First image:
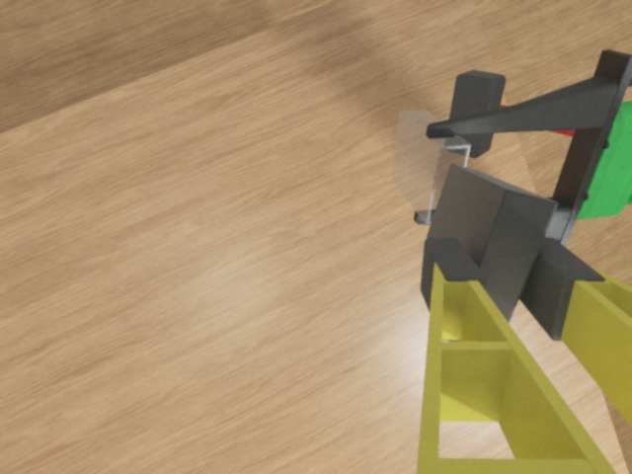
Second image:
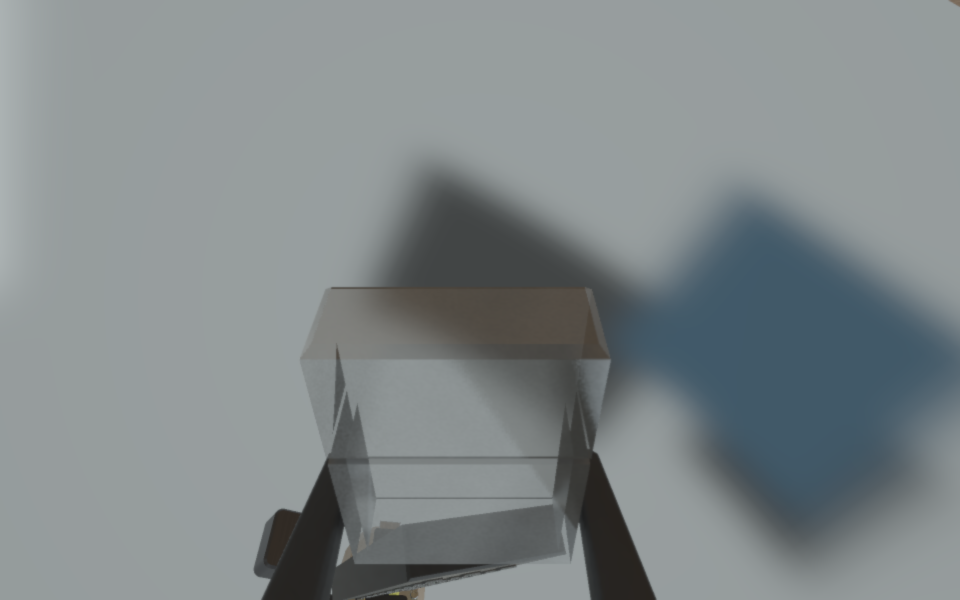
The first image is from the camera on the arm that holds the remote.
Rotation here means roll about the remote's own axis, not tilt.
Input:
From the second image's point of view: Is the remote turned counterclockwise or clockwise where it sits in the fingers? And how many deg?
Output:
Counterclockwise, 15°
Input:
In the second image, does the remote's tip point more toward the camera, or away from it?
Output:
Toward
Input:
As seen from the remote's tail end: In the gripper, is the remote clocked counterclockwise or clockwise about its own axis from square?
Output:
Clockwise
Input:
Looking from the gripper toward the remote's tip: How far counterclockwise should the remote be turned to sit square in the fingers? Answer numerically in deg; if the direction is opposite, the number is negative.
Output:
15
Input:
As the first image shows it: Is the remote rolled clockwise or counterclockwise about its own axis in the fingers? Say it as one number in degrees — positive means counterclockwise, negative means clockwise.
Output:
-15
